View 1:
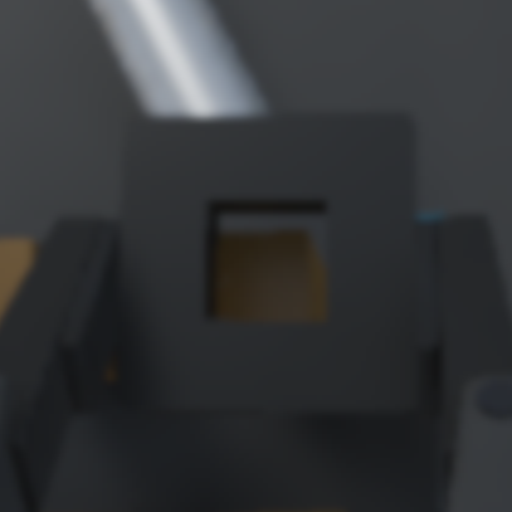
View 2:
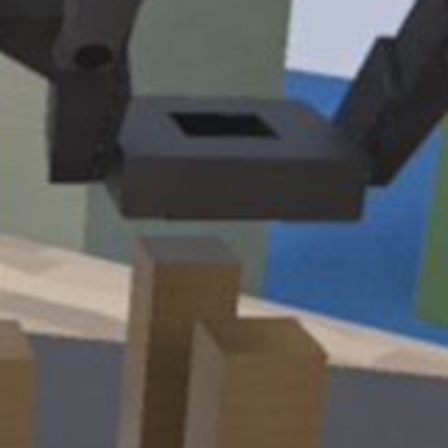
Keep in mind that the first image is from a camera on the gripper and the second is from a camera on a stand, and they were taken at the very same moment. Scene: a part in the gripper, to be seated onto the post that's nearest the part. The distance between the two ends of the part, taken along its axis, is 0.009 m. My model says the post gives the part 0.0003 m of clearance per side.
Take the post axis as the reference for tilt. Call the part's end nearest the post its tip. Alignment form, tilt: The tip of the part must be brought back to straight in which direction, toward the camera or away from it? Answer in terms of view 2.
The tip must be brought back 2° toward the camera.
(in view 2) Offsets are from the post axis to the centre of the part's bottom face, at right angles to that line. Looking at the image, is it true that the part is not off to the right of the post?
No
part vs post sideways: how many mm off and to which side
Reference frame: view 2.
3.2 mm, right
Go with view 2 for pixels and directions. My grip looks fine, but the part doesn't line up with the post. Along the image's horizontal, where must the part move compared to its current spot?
To the left of it.
